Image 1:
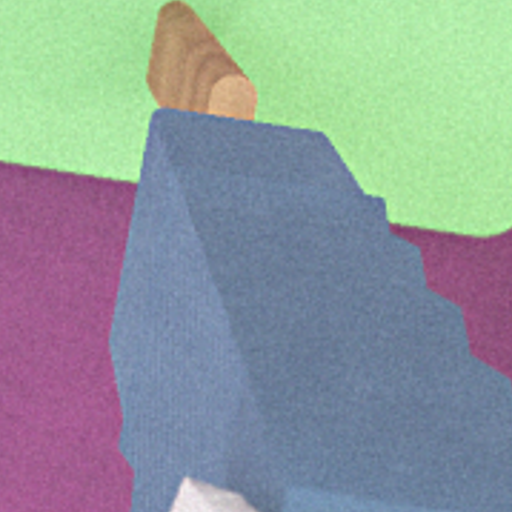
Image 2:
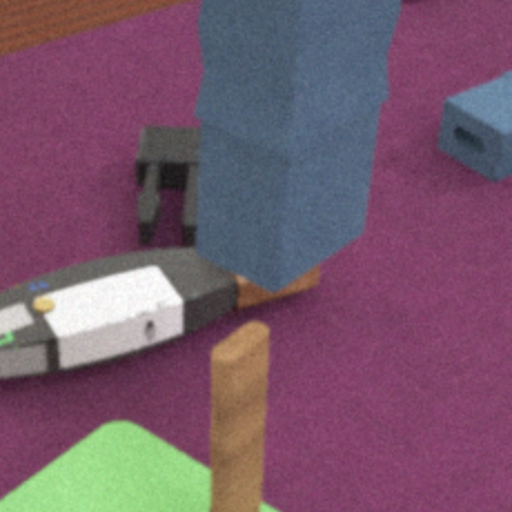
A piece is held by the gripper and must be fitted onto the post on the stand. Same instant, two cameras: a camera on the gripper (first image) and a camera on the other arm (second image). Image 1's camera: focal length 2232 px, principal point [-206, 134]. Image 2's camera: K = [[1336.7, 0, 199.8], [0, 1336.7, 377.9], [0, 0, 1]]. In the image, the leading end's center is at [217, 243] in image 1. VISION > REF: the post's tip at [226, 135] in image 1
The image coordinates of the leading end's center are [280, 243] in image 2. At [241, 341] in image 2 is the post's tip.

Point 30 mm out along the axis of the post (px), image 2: [246, 178]
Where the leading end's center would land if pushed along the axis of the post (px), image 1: [197, 203]
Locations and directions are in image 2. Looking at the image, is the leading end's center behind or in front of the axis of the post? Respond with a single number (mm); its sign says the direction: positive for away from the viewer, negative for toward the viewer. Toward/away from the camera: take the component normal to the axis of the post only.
4.6
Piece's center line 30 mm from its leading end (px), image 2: [296, 59]
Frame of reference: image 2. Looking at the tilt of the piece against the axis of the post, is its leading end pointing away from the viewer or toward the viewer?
Toward
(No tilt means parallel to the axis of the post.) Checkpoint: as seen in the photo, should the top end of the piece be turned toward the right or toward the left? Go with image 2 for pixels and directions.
left
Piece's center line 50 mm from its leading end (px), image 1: [299, 455]
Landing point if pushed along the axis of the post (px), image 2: [276, 324]
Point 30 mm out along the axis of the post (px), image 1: [272, 206]
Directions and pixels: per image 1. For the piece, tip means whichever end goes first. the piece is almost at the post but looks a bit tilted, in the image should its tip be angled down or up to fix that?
its tip should be angled down.
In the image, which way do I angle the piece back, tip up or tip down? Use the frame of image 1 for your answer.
Tip down
